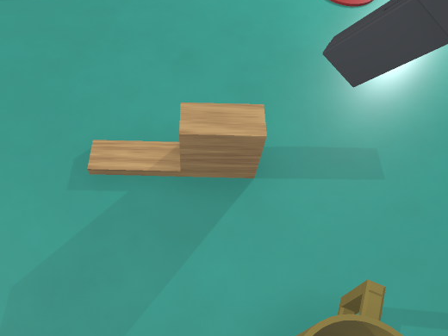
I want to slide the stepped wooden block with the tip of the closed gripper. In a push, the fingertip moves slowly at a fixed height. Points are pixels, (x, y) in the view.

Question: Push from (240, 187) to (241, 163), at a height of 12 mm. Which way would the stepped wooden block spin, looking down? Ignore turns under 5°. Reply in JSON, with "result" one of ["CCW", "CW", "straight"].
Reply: {"result": "CCW"}

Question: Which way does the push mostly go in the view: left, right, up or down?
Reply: up
